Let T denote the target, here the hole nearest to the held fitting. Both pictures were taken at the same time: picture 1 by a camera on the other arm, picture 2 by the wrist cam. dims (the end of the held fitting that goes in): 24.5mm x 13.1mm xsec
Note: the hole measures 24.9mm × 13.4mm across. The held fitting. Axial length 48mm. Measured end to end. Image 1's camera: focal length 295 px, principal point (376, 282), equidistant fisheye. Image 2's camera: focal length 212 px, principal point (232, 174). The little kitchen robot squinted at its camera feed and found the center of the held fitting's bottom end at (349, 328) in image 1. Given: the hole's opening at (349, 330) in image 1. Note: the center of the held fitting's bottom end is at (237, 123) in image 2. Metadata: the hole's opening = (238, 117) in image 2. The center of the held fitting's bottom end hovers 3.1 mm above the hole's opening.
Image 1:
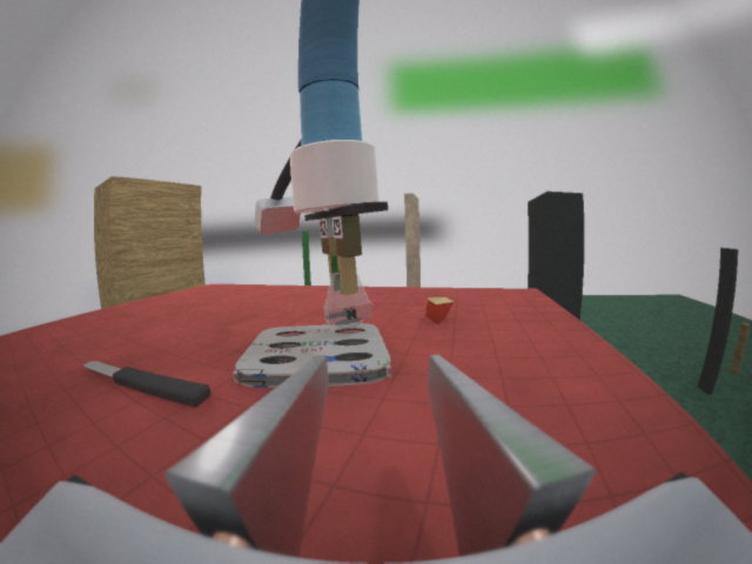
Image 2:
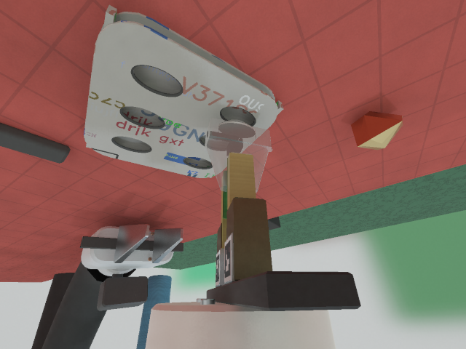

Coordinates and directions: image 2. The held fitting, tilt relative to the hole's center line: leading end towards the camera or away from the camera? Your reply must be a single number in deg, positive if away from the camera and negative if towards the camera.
-1
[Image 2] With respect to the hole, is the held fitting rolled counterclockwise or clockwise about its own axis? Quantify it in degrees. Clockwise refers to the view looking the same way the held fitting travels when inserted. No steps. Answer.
counterclockwise, 16 degrees
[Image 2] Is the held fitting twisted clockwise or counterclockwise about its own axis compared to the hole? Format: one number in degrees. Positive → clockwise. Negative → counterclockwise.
-16
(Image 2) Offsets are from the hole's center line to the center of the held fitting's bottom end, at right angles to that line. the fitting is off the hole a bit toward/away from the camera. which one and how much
away, 1.5 mm
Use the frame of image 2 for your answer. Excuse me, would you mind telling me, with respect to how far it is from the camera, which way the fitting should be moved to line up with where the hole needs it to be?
Nearer the camera
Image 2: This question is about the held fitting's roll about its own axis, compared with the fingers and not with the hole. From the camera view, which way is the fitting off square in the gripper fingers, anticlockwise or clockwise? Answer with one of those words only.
clockwise
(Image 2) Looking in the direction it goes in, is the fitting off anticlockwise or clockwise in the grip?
clockwise
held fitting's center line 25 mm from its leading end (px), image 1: (346, 300)
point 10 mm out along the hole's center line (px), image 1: (349, 319)
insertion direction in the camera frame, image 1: [0.03, 0.99, 0.14]
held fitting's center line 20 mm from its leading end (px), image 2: (237, 147)
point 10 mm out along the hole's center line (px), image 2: (240, 129)
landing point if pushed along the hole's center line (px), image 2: (236, 119)
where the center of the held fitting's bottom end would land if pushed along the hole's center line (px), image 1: (350, 331)
